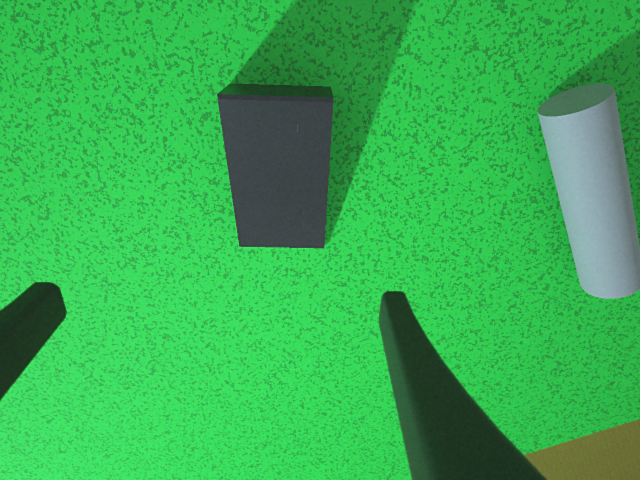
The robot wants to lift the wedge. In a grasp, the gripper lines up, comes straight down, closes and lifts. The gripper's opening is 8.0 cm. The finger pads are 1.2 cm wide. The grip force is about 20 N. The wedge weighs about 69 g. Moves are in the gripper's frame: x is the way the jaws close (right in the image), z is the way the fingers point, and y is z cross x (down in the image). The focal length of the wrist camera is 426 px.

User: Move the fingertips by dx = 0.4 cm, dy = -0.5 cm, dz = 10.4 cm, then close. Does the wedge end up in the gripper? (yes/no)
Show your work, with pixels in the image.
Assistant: Open fingertips: [186, 157] and [359, 163]
Their height above the table: 2.7 cm
Way in: clear.
Between the pads: nothing. They close 0.3 cm short of it.
Answer: no
